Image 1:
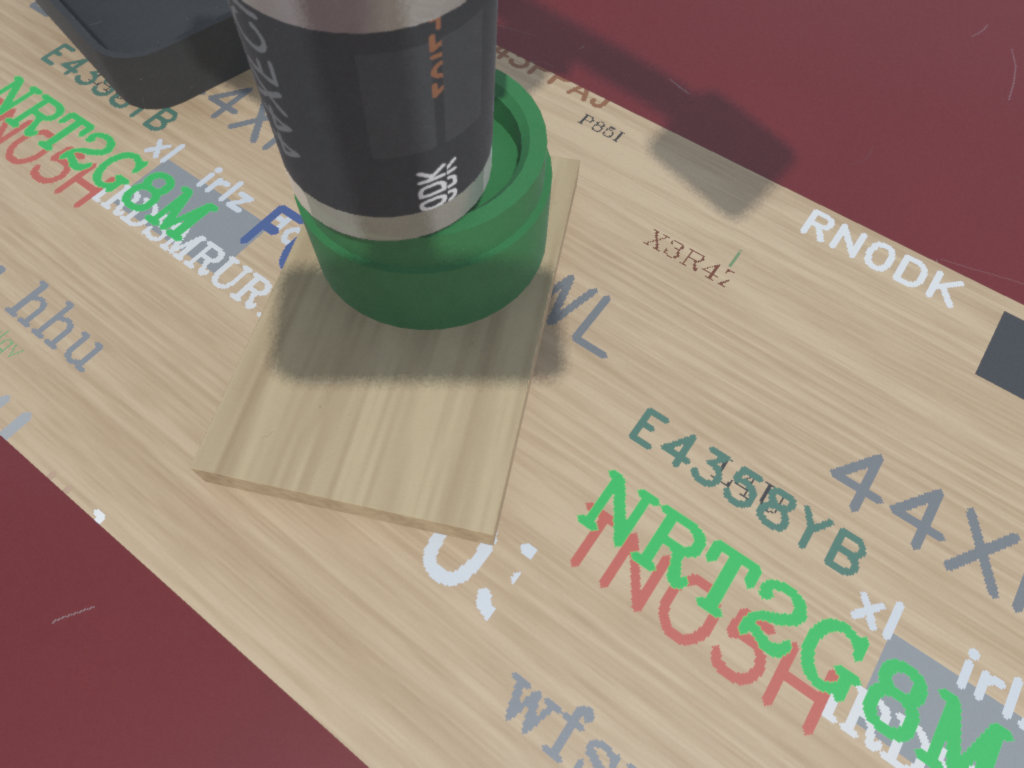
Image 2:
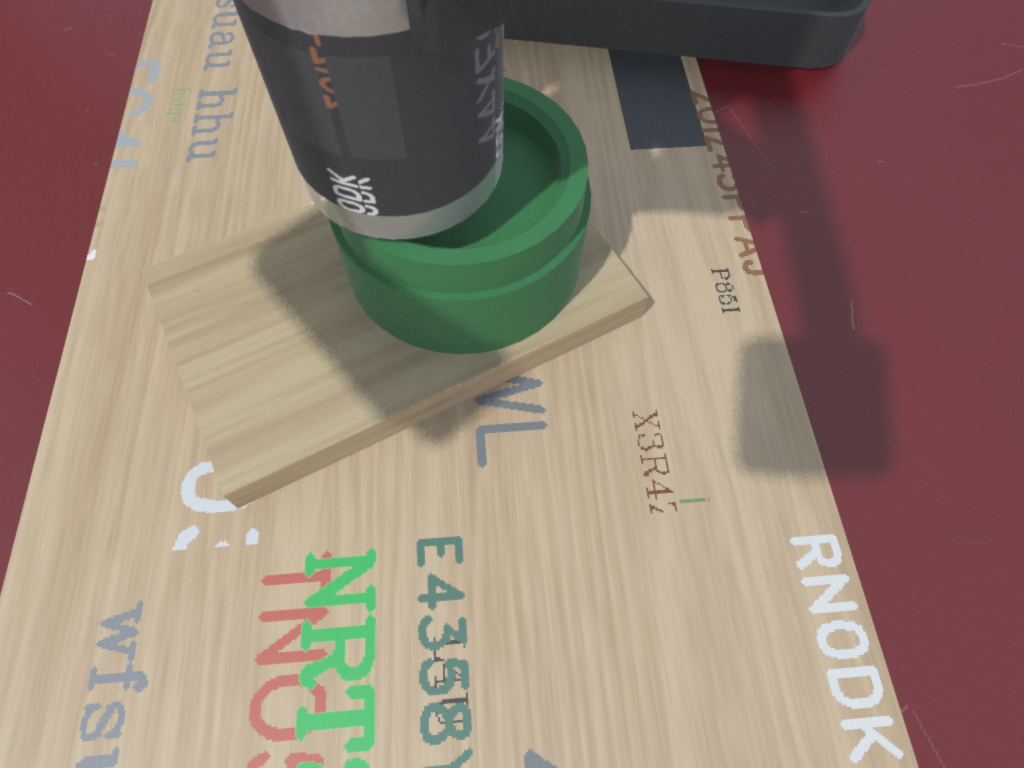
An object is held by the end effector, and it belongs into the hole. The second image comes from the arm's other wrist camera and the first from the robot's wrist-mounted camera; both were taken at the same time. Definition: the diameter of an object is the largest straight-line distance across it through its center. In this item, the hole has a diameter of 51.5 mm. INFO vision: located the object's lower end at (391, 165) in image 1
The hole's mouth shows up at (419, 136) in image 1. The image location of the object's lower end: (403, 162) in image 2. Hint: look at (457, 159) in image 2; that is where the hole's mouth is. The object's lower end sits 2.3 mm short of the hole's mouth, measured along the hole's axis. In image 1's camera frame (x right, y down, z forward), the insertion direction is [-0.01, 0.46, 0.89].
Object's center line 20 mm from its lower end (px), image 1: (381, 97)

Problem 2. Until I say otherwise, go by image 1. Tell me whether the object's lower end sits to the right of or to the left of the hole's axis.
Left

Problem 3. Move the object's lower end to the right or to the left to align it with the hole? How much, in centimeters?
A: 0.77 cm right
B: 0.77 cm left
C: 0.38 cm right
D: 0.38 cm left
A
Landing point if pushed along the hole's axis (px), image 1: (392, 172)

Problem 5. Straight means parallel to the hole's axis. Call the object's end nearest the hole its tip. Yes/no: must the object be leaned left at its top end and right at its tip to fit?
yes
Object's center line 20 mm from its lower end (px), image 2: (391, 95)
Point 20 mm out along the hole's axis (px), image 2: (452, 90)
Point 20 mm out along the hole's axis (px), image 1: (409, 66)
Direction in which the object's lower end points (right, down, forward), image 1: [-0.05, 0.43, 0.90]

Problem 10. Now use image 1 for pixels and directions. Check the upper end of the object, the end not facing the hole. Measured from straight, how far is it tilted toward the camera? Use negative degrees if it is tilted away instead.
2°

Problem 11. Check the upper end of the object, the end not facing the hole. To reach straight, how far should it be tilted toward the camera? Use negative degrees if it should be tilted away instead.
-2°

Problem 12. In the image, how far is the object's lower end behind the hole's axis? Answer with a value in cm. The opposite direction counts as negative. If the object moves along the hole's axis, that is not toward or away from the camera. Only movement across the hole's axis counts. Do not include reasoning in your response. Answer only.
-1.07

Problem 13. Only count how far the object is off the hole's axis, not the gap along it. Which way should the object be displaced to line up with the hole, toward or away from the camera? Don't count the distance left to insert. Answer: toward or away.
away
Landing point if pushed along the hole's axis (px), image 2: (404, 169)

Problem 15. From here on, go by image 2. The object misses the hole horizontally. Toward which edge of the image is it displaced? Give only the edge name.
left

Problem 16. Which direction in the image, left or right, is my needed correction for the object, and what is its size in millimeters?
Right, 13.1 mm
